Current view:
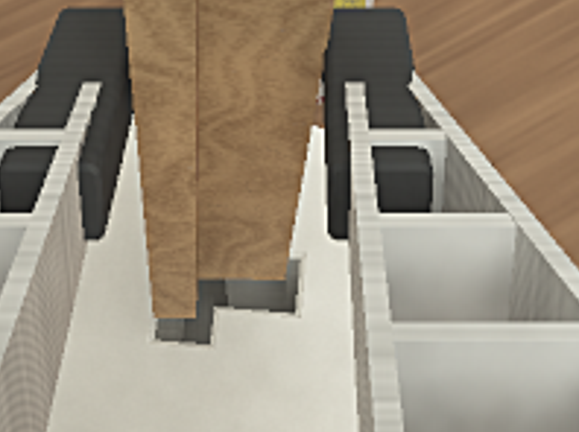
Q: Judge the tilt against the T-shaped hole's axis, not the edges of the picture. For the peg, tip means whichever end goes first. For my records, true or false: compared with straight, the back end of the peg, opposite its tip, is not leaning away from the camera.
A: True

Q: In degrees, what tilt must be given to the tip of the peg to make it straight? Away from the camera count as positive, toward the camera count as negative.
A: -4°

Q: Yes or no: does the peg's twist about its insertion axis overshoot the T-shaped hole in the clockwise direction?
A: No

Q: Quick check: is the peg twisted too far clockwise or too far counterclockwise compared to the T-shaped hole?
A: counterclockwise

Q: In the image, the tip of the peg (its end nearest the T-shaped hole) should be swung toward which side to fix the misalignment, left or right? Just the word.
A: right

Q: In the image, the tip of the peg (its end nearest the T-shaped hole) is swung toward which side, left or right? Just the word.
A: left

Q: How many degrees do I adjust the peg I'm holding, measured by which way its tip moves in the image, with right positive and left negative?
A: 4°

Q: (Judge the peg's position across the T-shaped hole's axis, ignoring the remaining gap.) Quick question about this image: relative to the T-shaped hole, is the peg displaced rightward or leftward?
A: It's displaced leftward.

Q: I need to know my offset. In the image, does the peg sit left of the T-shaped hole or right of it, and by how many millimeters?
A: Left of it, 1.2 mm

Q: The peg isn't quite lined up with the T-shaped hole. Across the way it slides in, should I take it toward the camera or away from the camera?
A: away

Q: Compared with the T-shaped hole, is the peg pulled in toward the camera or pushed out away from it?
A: Pulled in
